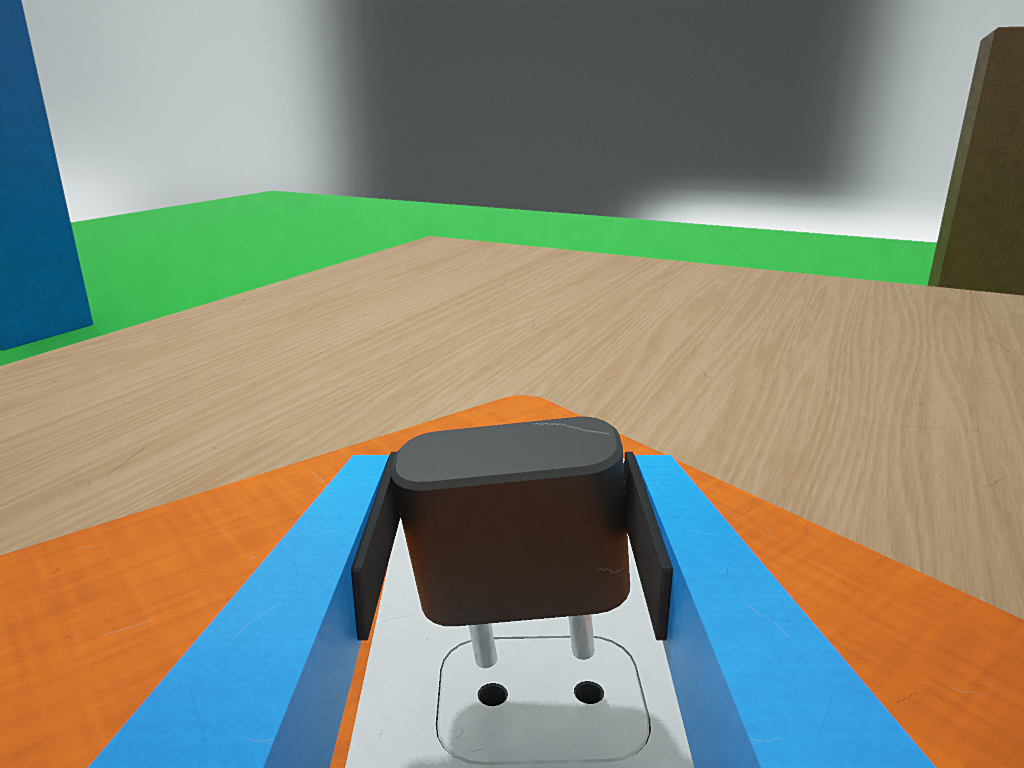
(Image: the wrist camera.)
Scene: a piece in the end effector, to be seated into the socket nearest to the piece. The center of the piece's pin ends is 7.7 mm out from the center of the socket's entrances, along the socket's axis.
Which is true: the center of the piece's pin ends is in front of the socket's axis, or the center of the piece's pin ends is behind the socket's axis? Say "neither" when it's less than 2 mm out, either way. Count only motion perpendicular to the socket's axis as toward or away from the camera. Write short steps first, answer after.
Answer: Tip at (535, 656), socket at (540, 693)
Gap along the axis ≈ 7.7 mm
Pushed straight in, it lands at (534, 687)
Its miss has a component of 5.7 px away from the viewer
Scale that way ≈ 3.84 px/mm
Offset = 5.7 / 3.84 = 1.5 mm
Answer: neither

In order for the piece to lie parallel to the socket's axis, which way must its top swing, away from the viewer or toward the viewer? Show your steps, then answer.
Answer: If it were straight, the piece would be seen about 48° from end-on
It's seen about 42° from end-on
Its top leans 48 - 42 = 6° toward the viewer, so its tip points away from the viewer
Answer: Away

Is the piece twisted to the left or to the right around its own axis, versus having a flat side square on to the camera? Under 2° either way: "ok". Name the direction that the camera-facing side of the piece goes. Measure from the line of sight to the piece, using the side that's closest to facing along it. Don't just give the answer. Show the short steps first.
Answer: Across its tip, its midline runs from (476, 662) to (594, 651)
Square to the camera, that would run from (476, 665) to (593, 648)
So it's rolled about 4° to the left
Answer: Left

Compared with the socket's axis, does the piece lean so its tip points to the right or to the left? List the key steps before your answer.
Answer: Tip at (535, 656)
30 mm back along its center line: (517, 535)
If it were straight, that would be at (537, 525)
The difference has a component of 18.7 px to the left
At about 5.62 px/mm, that's 18.7 / 5.62 = 3.3 mm
Its top leans asin(3.3 / 30) = 6° that way, so its tip points to the right
Answer: Right

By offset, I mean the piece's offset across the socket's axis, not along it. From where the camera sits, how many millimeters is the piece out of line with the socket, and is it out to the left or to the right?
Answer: 1.3 mm, to the left

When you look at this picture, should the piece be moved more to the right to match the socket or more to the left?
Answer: right

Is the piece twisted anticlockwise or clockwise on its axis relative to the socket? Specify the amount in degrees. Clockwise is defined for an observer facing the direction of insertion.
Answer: 2° clockwise

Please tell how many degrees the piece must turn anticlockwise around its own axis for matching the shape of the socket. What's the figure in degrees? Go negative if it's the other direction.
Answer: 2

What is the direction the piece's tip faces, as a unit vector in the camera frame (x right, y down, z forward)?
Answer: [0.11, 0.88, 0.46]

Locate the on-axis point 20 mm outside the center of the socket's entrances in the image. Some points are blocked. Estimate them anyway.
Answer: (542, 610)

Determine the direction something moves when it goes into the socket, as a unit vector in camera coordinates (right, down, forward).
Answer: [0.00, 0.93, 0.37]

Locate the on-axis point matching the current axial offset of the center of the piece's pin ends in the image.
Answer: (541, 662)
